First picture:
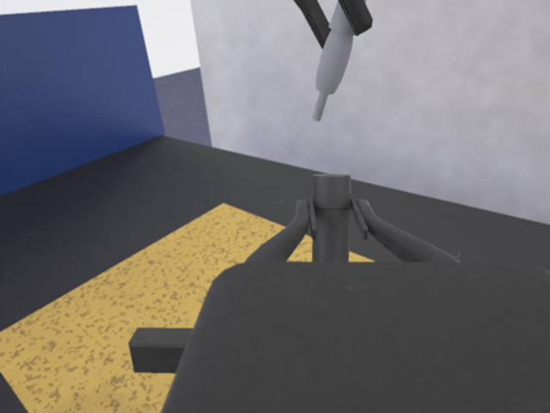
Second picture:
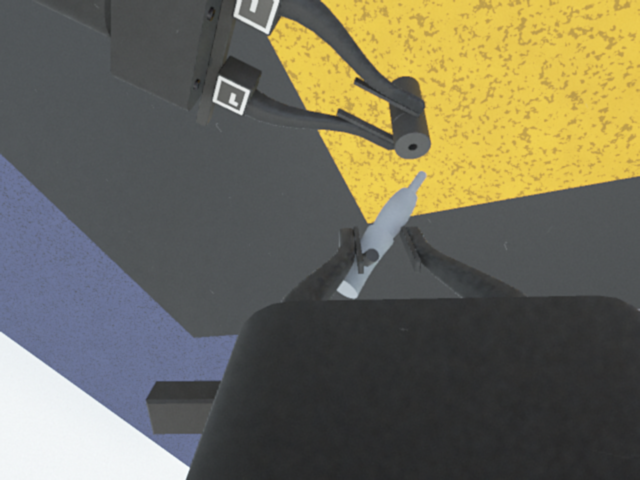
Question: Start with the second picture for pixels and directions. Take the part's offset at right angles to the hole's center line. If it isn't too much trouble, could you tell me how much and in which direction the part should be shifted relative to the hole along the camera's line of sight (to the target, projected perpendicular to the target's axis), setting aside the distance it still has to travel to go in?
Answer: 7 mm away from the camera
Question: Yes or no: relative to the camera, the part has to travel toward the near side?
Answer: No
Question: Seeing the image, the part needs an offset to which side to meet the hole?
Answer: The left
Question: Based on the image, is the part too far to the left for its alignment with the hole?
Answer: No
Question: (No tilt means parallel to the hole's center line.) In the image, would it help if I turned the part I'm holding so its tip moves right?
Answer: No
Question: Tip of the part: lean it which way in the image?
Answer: Left
